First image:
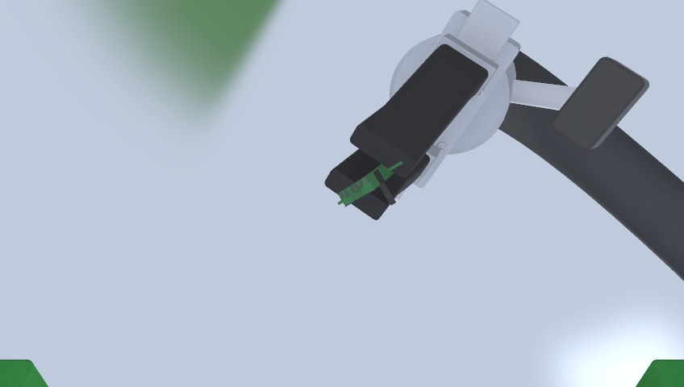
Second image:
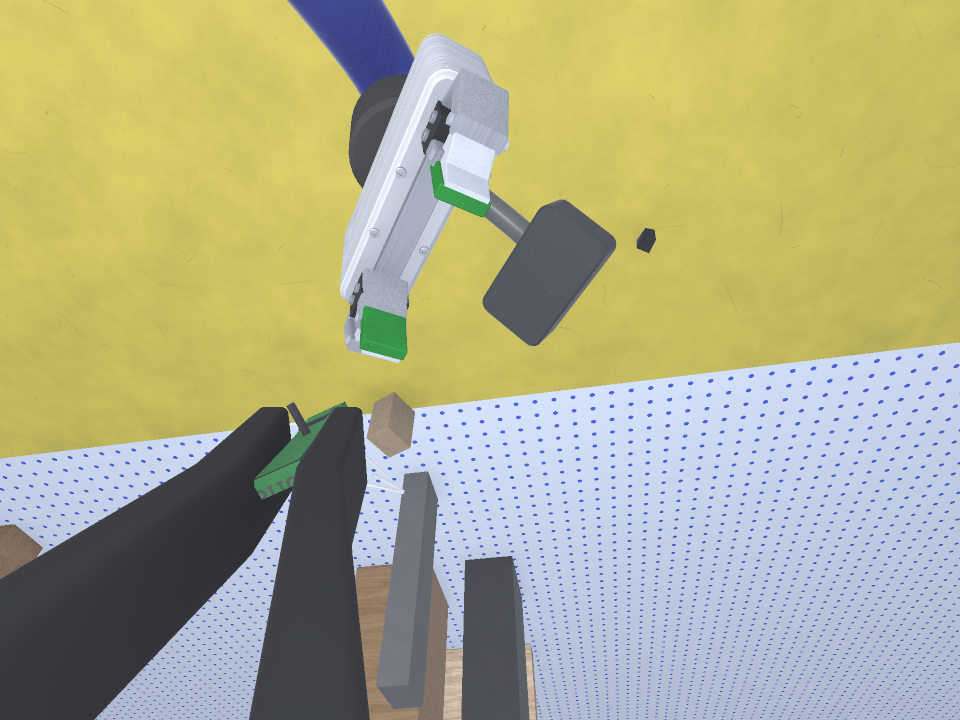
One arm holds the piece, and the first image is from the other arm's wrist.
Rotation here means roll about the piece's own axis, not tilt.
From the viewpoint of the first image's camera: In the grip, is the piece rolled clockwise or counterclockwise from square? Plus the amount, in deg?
24.8° clockwise

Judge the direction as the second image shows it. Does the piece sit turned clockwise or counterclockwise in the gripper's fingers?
Counterclockwise

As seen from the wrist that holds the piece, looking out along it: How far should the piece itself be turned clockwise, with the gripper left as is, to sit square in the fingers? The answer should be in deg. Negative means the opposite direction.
24.8

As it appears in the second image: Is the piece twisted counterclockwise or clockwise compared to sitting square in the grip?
Counterclockwise
